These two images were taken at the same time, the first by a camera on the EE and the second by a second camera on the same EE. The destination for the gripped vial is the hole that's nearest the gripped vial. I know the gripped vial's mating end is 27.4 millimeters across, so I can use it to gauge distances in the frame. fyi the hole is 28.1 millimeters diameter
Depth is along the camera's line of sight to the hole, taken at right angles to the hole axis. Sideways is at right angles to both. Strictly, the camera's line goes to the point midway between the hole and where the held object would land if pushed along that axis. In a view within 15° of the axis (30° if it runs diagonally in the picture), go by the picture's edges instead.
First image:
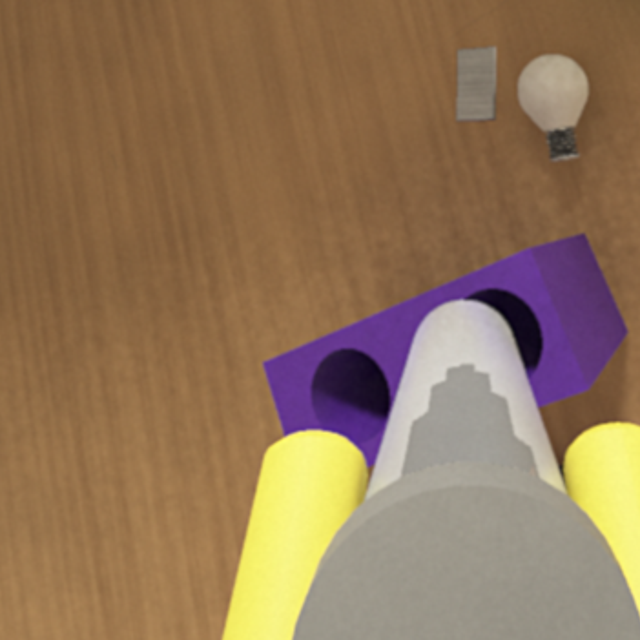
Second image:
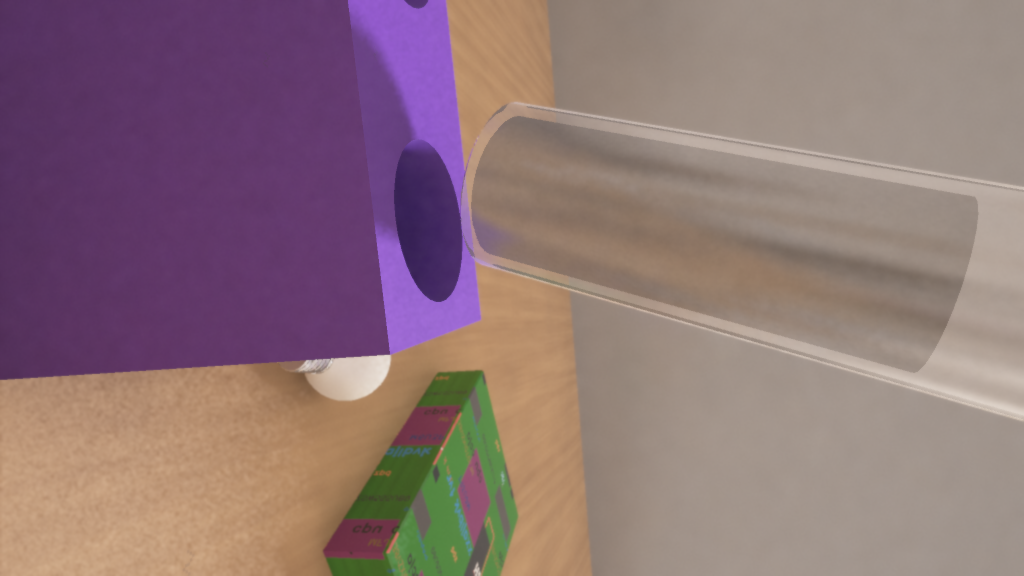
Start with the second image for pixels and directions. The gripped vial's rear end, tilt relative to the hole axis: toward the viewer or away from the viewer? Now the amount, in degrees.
Toward, 12°

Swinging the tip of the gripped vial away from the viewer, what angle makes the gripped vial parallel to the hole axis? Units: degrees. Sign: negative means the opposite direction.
-12

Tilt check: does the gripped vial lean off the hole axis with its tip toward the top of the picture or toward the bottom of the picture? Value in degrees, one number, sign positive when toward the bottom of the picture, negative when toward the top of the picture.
-19

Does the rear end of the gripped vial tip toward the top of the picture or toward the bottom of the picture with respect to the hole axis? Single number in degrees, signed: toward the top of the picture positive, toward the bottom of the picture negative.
-19
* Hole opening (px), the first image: (495, 338)
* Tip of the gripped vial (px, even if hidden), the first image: (463, 351)
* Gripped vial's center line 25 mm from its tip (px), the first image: (464, 379)
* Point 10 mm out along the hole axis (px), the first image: (483, 346)
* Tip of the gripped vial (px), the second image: (499, 185)
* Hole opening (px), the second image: (432, 221)
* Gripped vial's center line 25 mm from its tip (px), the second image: (642, 217)
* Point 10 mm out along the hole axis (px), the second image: (486, 214)
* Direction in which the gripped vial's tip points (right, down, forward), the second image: [-0.88, -0.27, 0.39]
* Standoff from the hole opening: 12.6 mm
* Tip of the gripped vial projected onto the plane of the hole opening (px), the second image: (430, 195)
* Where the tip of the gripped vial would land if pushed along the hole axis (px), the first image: (480, 342)
